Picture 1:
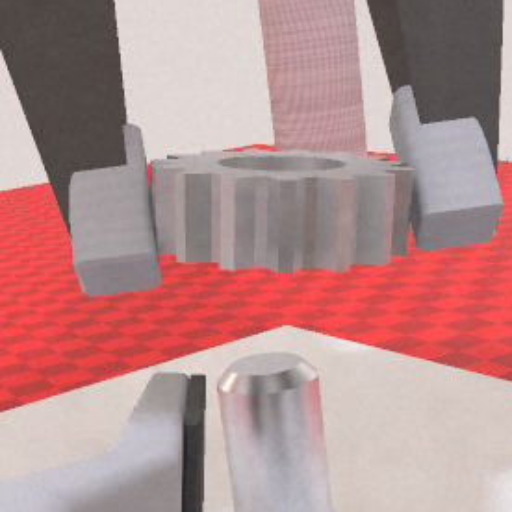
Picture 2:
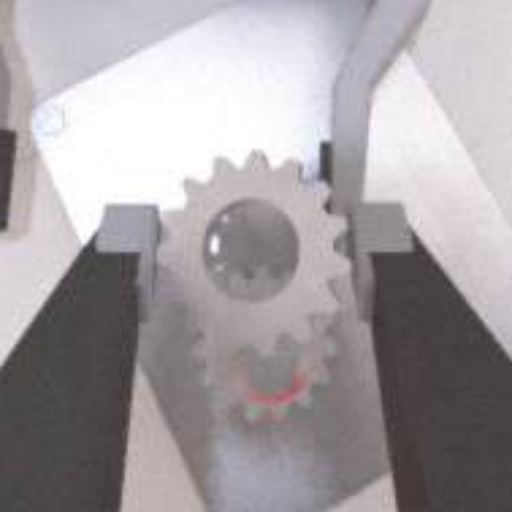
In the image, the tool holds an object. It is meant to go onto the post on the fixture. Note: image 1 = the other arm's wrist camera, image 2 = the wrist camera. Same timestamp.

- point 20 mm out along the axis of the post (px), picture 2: [274, 379]

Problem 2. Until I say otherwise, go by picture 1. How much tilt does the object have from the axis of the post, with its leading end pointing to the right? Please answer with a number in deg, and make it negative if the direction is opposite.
-8

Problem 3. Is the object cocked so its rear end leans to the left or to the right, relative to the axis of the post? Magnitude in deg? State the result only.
8 degrees right
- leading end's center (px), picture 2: [257, 249]
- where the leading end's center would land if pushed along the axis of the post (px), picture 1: [297, 404]
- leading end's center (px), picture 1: [279, 245]
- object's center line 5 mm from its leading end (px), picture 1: [280, 200]

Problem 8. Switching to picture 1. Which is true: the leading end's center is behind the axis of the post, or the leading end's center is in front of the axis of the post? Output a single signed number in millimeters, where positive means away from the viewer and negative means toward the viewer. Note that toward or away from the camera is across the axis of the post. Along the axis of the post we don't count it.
-17
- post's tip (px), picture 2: [269, 361]
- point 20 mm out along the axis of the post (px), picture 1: [246, 211]
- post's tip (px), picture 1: [265, 363]

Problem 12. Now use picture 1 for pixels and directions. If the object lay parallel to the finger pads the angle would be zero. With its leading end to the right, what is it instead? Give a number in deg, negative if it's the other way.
-8
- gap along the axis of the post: 19 mm
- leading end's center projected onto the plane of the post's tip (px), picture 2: [255, 248]
